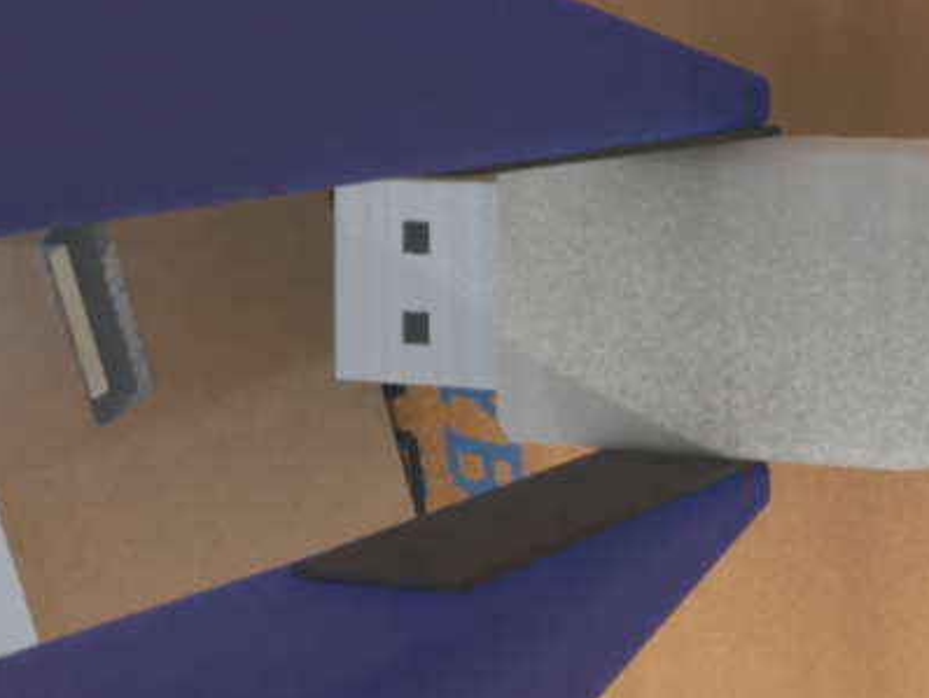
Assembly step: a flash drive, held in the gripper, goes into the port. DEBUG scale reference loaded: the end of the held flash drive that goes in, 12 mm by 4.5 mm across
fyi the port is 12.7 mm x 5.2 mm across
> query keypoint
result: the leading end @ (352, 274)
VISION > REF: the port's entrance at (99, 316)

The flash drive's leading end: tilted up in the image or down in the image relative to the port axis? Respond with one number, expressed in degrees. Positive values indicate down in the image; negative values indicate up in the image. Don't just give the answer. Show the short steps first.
Leading end at (352, 274)
30 mm back along its center line: (818, 296)
If it were straight, that would be at (777, 281)
The difference has a component of 14.0 px down in the image
At about 18.39 px/mm, that's 14.0 / 18.39 = 0.8 mm
Its rear end leans asin(0.8 / 30) = 2° that way, so its leading end points up in the image
Answer: -2
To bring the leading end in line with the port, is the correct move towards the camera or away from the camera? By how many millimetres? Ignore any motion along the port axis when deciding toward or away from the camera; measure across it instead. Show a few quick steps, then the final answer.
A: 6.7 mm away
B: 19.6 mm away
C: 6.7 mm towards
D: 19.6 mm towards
Leading end at (352, 274), port at (99, 316)
Gap along the axis ≈ 14.1 mm
Pushed straight in, it lands at (180, 272)
Its miss has a component of 79.2 px away from the camera
Scale that way ≈ 11.89 px/mm
Offset = 79.2 / 11.89 = 6.7 mm
Answer: C
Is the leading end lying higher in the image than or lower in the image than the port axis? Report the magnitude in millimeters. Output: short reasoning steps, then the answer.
Leading end at (352, 274), port at (99, 316)
Gap along the axis ≈ 14.1 mm
Pushed straight in, it lands at (180, 272)
Its miss has a component of 46.2 px up in the image
Scale that way ≈ 16.33 px/mm
Offset = 46.2 / 16.33 = 2.8 mm
Answer: Higher, 2.8 mm
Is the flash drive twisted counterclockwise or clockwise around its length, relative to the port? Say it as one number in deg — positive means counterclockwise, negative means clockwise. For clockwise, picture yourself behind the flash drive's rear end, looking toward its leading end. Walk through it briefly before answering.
Across its leading end, its midline runs from (352, 374) to (352, 174)
Matched to the port, that would run from (368, 365) to (334, 182)
So it's rolled about 19° clockwise
Answer: -19
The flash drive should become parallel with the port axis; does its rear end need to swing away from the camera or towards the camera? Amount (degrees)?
Towards, 10°
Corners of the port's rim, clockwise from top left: (39, 237), (100, 203), (156, 392), (98, 430)
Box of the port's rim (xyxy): [39, 203, 156, 430]
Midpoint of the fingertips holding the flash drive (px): (711, 286)
